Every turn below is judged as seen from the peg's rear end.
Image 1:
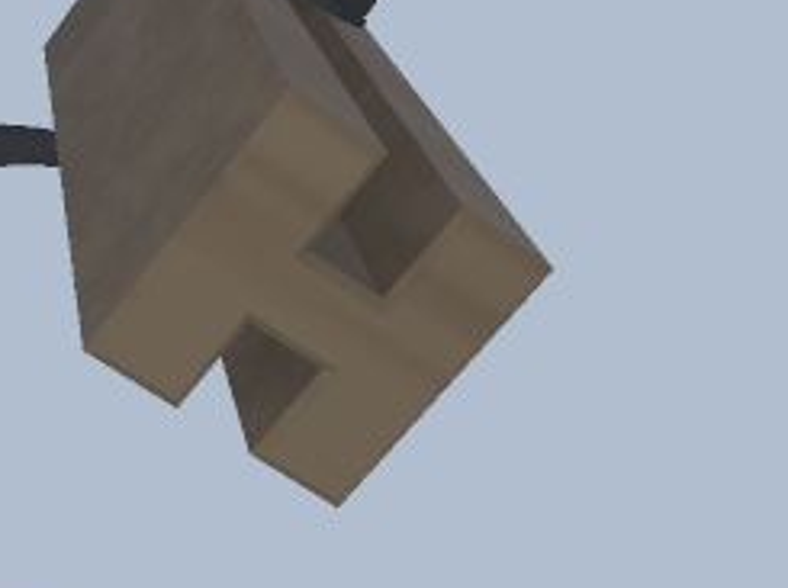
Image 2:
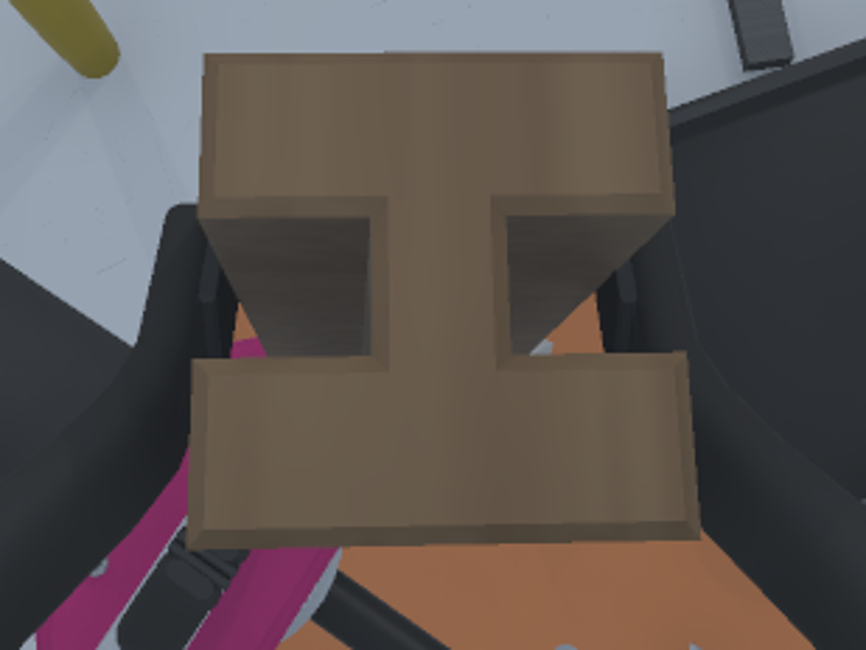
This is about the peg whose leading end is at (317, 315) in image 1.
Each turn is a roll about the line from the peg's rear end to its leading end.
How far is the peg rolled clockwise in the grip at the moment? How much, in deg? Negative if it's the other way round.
-1.0
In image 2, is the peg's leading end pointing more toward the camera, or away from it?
away
